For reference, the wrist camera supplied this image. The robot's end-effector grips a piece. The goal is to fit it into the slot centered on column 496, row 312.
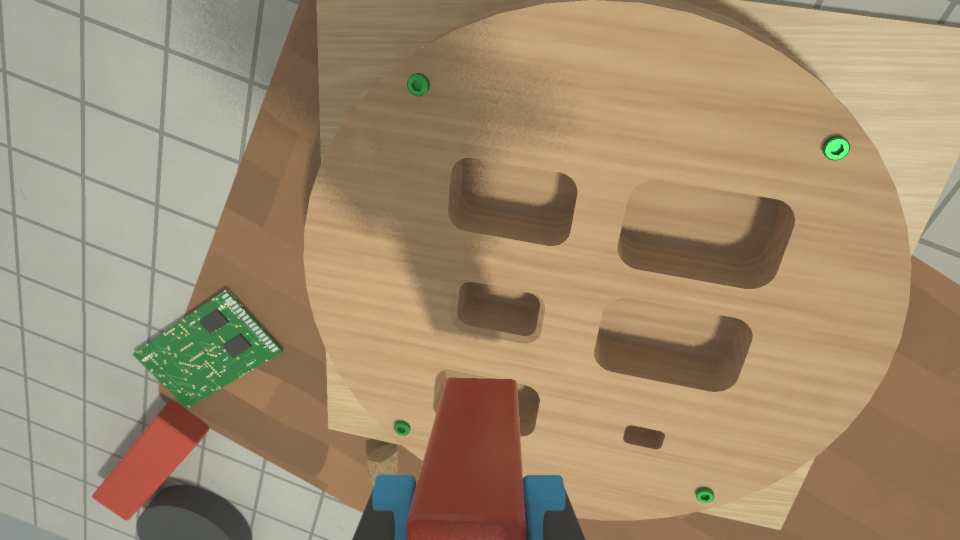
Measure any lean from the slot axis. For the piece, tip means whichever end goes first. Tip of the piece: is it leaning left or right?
Left.

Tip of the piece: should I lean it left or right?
Right.

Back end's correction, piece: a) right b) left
b

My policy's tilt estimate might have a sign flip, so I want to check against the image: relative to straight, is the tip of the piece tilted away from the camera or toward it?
The tip is tilted away from the camera.

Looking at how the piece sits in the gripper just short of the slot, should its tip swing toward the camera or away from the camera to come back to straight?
Its tip should swing 22° toward the camera.

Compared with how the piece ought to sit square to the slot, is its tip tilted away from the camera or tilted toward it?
Away from the camera

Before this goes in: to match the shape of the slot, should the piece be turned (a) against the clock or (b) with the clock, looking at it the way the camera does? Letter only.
b

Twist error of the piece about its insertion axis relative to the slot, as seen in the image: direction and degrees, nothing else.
counterclockwise 7°

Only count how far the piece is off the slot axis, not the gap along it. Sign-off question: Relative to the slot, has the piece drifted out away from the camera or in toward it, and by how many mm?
Out away from the camera, 14 mm
